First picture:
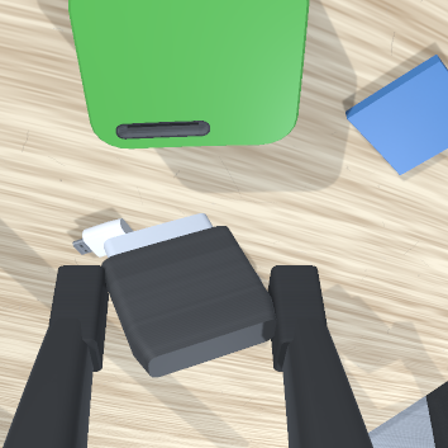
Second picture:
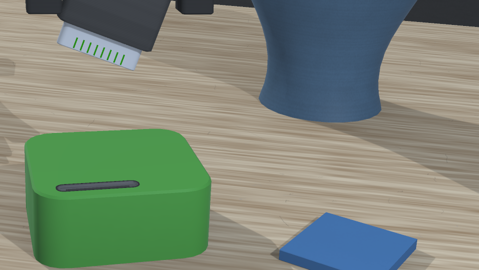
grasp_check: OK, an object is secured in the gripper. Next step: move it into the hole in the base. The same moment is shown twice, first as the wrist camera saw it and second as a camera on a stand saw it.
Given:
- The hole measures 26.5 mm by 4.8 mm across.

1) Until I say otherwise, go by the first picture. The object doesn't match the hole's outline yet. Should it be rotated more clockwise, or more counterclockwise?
It should be rotated more counterclockwise.
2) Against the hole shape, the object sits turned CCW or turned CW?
CW
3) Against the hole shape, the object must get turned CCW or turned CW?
CCW
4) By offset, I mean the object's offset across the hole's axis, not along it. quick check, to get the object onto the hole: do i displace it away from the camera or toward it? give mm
away from the camera, 4 mm
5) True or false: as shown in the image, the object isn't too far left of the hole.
False
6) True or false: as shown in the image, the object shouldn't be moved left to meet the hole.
True
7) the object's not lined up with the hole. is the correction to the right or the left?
to the right
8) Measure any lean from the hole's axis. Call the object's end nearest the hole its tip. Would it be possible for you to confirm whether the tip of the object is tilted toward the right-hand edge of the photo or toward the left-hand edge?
It is tilted toward the left-hand edge.
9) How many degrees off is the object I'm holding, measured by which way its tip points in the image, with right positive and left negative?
-20.3°
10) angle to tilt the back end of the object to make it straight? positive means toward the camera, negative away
-7.0°
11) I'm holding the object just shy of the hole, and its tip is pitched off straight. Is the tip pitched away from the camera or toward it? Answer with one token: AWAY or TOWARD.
AWAY
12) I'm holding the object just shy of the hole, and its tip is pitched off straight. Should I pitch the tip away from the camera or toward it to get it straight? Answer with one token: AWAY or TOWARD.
TOWARD
